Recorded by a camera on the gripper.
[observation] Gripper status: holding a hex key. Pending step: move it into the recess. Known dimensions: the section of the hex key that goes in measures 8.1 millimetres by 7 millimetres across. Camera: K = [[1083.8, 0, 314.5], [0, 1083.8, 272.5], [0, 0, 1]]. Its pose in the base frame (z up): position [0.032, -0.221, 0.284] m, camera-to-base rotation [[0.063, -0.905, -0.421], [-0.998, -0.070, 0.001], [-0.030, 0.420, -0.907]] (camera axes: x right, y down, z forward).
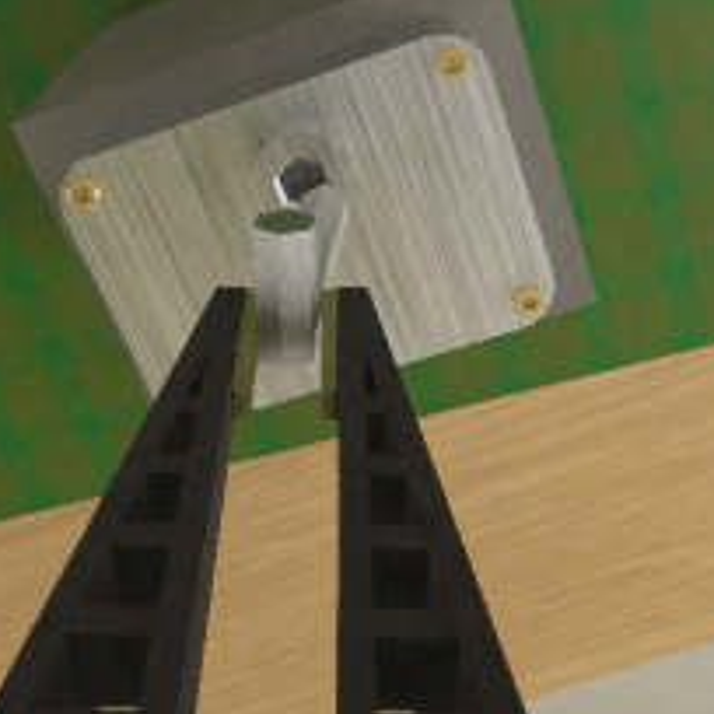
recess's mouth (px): (303,183)
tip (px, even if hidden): (325,205)
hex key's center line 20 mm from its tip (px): (308,258)
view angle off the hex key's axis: 23°
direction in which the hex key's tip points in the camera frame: [0.13, -0.43, 0.89]
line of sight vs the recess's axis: 20°
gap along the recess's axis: 11 mm
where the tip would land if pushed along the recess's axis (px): (327,182)

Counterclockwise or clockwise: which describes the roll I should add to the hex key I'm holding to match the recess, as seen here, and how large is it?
Counterclockwise, 20°.

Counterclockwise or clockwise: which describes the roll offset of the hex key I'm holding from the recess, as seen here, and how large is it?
Clockwise, 20°.

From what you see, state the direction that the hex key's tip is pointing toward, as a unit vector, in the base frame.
[0.02, -0.10, -0.99]

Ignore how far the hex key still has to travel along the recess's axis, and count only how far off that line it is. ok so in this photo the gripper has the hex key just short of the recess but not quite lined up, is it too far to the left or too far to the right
too far to the right

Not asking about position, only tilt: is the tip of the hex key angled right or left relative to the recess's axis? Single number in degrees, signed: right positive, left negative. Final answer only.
6

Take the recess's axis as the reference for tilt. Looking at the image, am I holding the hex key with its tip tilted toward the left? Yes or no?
No

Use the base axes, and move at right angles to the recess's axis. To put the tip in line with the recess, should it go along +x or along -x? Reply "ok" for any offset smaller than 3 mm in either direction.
ok

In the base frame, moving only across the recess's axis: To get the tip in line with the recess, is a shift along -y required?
no

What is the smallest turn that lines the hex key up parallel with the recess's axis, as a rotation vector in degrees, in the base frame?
[6, 1, 0]
